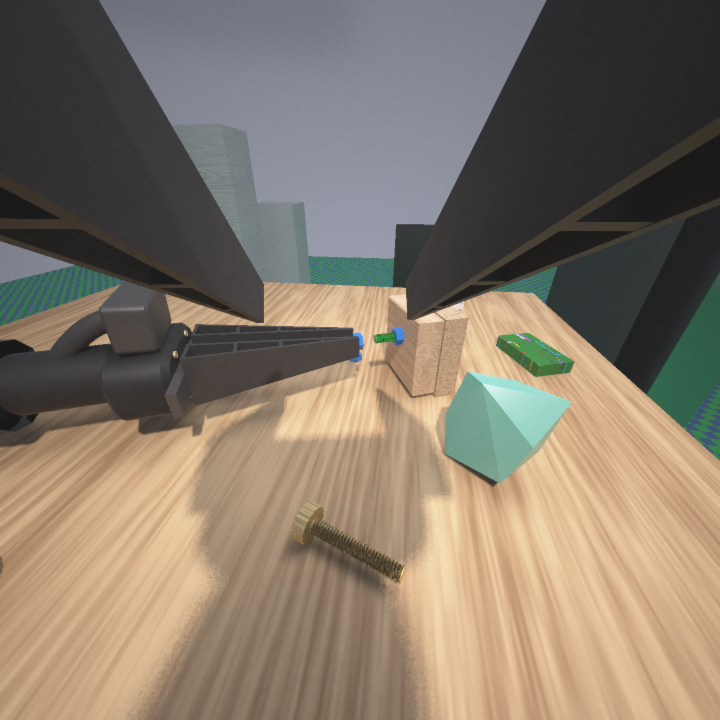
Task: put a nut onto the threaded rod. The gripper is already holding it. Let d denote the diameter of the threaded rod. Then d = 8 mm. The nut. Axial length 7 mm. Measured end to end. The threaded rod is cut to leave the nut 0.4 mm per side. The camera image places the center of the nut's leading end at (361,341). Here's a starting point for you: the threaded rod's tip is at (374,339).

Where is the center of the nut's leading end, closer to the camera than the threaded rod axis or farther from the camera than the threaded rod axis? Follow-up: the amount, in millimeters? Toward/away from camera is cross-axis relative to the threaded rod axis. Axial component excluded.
Can't tell exactly from this view: somewhere between 10.0 mm closer and 3.0 mm farther. I'd look again from closer, or from another side.
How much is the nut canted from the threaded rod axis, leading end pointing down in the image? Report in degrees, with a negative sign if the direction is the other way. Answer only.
0
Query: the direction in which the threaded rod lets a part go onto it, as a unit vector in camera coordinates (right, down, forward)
[0.96, -0.14, 0.23]
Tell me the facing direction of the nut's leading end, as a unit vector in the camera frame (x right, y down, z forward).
[0.96, -0.14, 0.23]
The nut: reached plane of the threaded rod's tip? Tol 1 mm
no
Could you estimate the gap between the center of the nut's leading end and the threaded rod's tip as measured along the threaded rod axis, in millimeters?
11.7
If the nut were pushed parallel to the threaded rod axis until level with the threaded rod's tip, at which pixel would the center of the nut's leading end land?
(374,339)
